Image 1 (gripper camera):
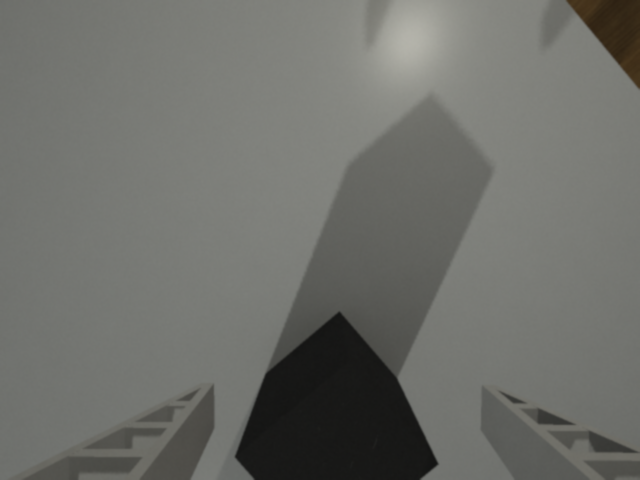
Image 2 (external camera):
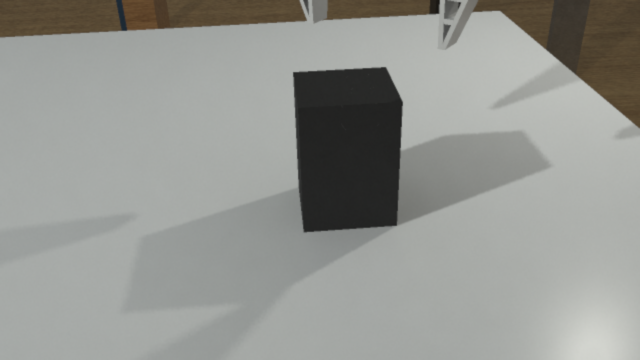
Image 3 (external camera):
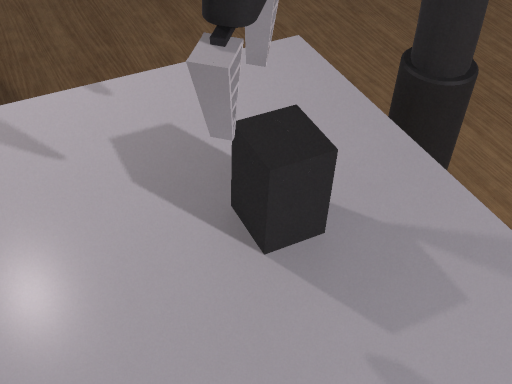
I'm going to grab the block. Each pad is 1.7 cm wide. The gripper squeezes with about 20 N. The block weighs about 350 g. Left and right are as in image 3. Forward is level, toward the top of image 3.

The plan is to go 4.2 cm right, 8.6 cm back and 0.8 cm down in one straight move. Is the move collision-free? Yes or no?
Yes
